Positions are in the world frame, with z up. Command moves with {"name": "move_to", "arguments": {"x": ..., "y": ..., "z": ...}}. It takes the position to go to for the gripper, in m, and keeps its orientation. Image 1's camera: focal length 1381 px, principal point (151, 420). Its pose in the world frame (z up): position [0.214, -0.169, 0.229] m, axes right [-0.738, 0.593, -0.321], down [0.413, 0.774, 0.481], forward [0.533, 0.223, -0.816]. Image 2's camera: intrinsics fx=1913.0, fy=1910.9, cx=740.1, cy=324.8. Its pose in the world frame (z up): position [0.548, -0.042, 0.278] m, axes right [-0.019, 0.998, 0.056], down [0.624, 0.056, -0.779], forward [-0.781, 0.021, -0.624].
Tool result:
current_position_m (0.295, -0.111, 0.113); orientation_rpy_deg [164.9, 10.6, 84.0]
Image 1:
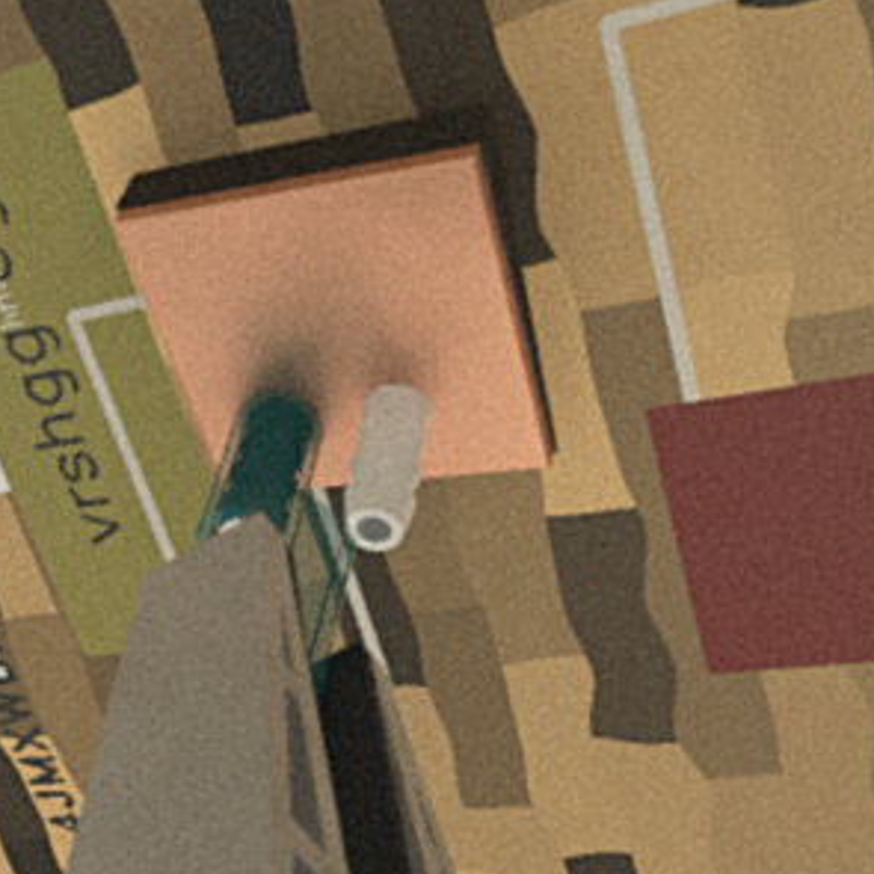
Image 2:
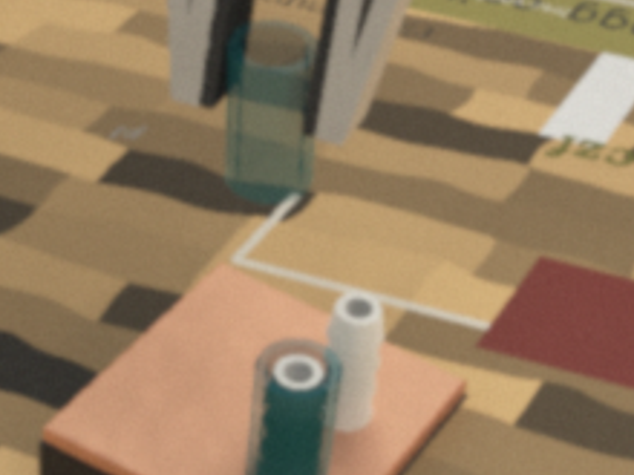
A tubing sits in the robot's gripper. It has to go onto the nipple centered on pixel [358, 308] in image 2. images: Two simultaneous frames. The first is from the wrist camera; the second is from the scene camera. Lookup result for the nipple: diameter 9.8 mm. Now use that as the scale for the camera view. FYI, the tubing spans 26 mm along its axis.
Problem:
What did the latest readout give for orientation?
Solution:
[164.9, 10.6, 84.0]
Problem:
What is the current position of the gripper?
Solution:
(0.295, -0.111, 0.113)
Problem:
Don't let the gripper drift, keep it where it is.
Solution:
{"name": "move_to", "arguments": {"x": 0.295, "y": -0.111, "z": 0.113}}
